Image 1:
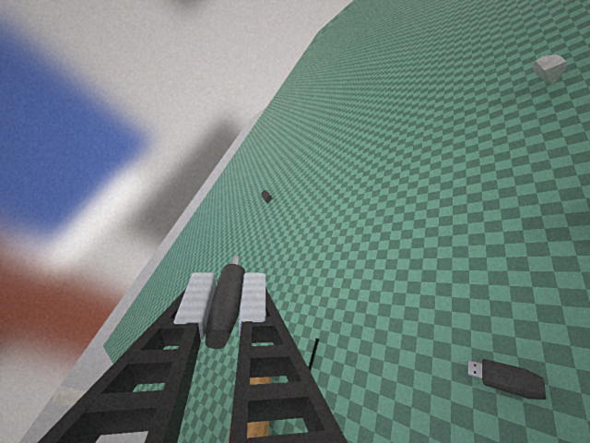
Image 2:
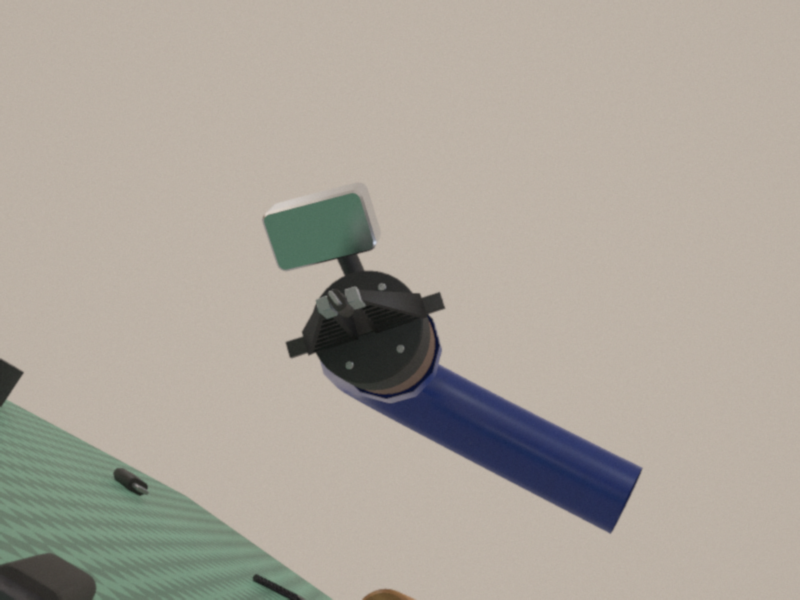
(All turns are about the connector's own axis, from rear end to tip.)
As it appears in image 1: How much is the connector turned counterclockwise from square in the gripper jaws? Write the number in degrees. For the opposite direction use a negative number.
-18.1
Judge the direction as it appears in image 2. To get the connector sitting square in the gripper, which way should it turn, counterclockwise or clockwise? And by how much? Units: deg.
Clockwise, 18.1°
